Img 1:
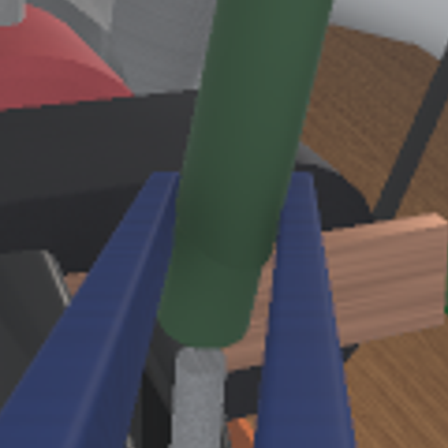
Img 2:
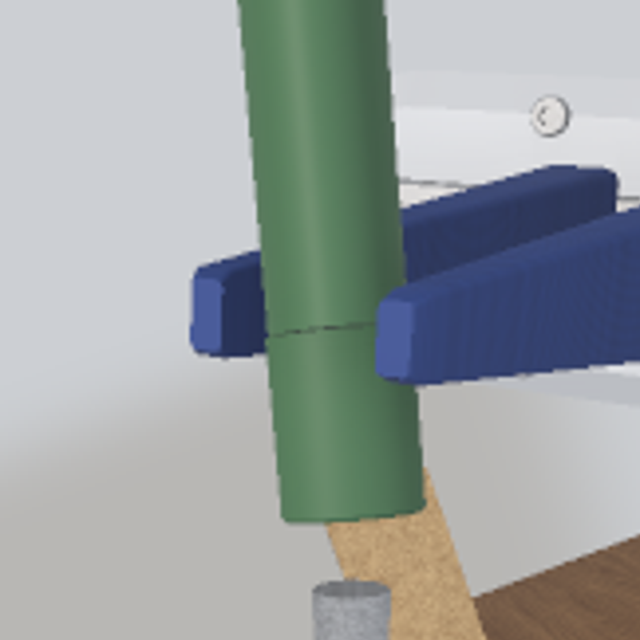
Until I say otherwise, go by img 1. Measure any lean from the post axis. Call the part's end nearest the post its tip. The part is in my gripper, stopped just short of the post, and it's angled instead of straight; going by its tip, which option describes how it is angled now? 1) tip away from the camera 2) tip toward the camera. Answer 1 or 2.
1
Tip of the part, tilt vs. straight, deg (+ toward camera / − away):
-4°
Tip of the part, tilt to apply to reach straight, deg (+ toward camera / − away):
4°
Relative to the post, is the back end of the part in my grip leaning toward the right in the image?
Yes
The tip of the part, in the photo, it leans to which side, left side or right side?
left
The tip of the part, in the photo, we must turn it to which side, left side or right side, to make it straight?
right
